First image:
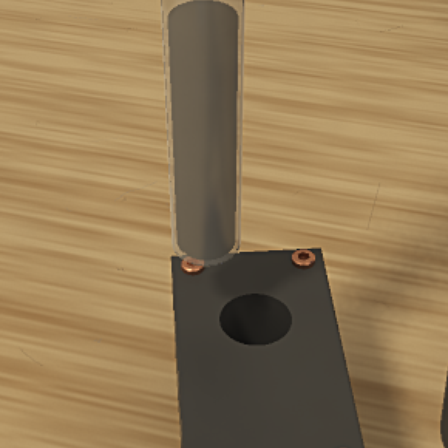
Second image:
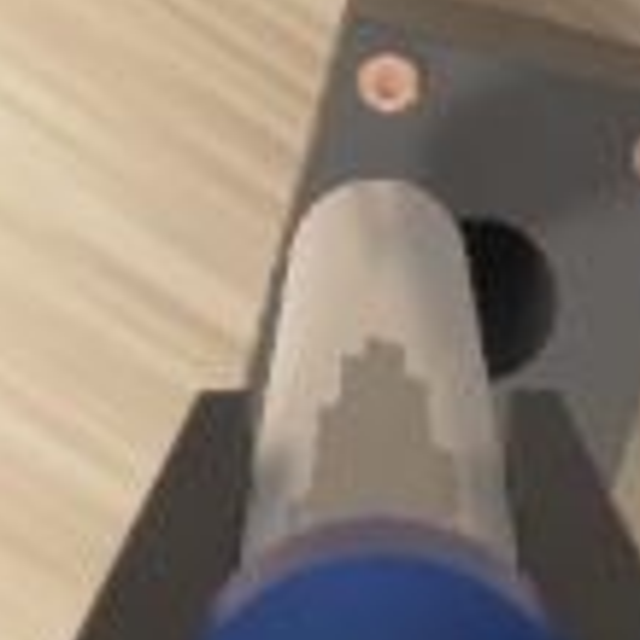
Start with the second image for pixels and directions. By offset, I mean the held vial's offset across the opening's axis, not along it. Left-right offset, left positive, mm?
9.6 mm
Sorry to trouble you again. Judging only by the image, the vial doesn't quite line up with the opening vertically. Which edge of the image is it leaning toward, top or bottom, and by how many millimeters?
Top, 8.6 mm
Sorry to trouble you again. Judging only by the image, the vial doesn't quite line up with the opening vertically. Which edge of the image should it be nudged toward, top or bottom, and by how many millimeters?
Bottom, 8.6 mm
